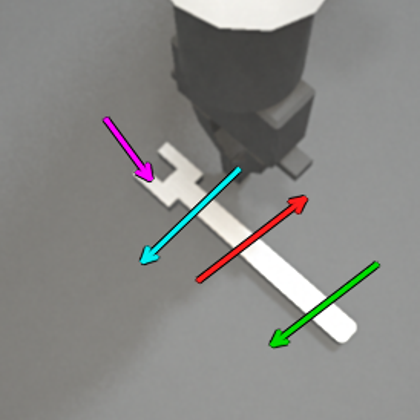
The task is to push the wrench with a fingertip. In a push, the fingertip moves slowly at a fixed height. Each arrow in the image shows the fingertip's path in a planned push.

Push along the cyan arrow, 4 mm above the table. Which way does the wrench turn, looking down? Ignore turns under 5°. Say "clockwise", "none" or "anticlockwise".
anticlockwise
